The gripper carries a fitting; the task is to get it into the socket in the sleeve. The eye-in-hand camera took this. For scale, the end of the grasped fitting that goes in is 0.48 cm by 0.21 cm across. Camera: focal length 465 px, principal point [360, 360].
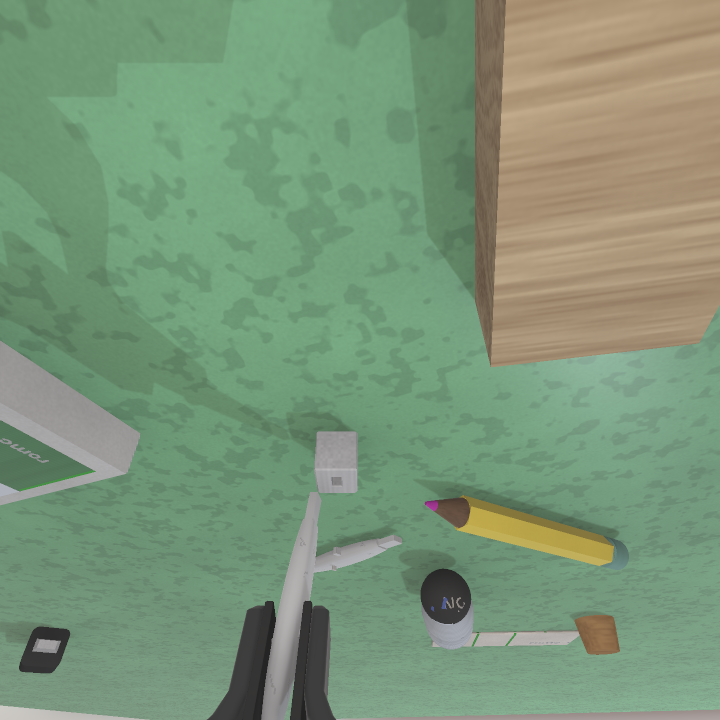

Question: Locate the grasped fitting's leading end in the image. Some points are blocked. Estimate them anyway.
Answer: [315, 495]
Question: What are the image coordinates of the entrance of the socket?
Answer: [336, 482]
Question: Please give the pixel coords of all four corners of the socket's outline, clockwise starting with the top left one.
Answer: [331, 477], [340, 477], [341, 486], [332, 486]
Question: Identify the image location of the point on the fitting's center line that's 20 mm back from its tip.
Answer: [300, 575]
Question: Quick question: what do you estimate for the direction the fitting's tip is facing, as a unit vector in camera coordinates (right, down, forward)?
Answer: [0.12, -0.75, 0.65]
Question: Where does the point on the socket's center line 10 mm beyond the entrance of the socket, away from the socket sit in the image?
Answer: [335, 520]
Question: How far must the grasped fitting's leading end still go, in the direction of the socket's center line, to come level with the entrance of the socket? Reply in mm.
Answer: 1 mm
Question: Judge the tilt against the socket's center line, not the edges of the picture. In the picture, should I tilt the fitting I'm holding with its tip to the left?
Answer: Yes
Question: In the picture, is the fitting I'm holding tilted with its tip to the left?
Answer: No
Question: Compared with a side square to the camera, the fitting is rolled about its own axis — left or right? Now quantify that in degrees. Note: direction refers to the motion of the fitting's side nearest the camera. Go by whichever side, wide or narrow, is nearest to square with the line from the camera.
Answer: 16.7 degrees left
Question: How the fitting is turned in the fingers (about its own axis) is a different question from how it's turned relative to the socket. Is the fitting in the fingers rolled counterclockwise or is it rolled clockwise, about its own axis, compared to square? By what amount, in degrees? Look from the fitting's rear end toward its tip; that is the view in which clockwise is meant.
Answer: 7.8 degrees counterclockwise
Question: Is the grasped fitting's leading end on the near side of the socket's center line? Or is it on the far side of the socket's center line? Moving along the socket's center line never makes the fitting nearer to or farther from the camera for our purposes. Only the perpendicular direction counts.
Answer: Far side
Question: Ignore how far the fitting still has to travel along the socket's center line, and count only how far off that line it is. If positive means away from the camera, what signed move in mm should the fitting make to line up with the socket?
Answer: -6 mm
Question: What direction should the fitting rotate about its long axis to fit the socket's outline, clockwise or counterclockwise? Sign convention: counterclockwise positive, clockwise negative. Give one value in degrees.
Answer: -7.9
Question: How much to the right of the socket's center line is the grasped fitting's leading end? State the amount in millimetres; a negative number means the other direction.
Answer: -5
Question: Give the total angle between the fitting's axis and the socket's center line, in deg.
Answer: 7.0
